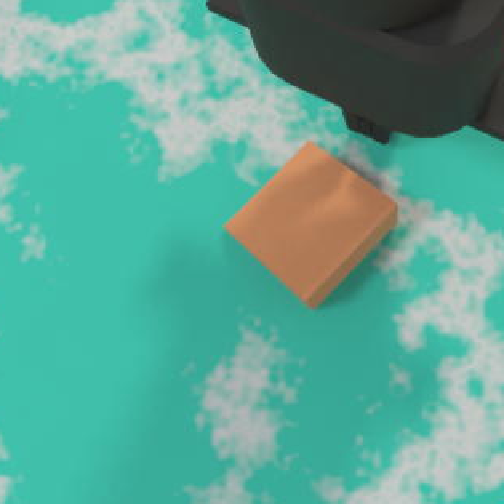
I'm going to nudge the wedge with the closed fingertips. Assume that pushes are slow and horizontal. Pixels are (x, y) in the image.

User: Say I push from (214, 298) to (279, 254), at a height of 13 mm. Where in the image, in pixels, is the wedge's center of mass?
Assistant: (321, 231)

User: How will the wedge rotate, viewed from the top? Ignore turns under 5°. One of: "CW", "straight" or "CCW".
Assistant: straight
